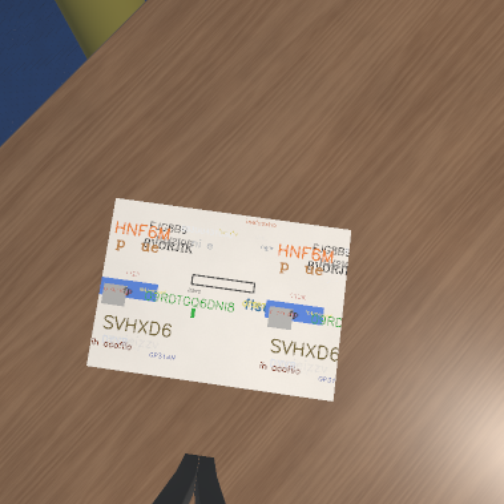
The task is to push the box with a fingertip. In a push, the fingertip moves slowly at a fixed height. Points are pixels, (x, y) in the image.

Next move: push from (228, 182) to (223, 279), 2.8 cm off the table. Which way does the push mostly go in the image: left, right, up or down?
down

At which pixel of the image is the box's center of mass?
(221, 297)

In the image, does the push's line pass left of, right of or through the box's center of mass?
Through it

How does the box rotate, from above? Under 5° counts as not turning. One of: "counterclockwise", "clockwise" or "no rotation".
no rotation
